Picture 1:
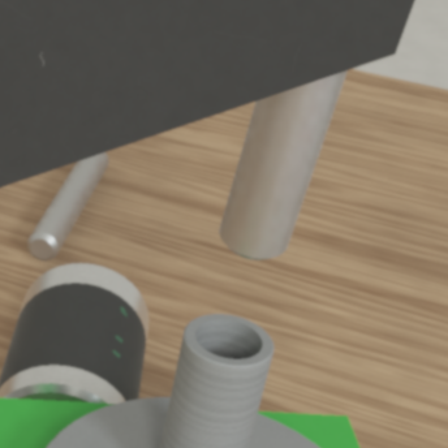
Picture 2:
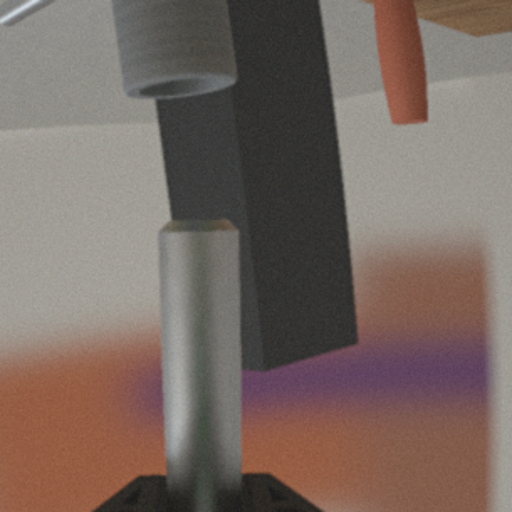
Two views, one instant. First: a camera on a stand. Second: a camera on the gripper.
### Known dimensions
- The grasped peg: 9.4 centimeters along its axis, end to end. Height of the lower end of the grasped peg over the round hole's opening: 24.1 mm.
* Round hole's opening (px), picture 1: (228, 338)
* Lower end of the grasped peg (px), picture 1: (250, 245)
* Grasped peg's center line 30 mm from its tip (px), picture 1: (290, 117)
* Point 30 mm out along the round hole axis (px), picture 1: (256, 219)
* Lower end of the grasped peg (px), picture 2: (197, 220)
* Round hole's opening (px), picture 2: (180, 87)
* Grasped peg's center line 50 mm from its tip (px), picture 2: (204, 488)
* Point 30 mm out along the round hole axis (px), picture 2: (202, 252)
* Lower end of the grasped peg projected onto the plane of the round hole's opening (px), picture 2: (180, 87)
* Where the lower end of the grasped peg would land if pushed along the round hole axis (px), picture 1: (228, 339)
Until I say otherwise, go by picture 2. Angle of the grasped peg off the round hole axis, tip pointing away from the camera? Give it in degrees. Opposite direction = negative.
-0.3
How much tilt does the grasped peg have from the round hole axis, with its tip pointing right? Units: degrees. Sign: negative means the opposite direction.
5.7
